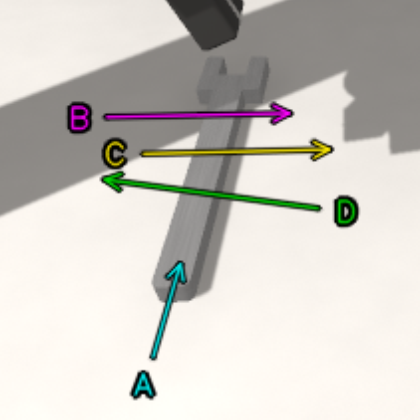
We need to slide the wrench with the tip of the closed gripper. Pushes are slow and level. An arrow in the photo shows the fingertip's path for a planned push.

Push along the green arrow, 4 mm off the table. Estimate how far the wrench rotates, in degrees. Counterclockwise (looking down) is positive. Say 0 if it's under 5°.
-42
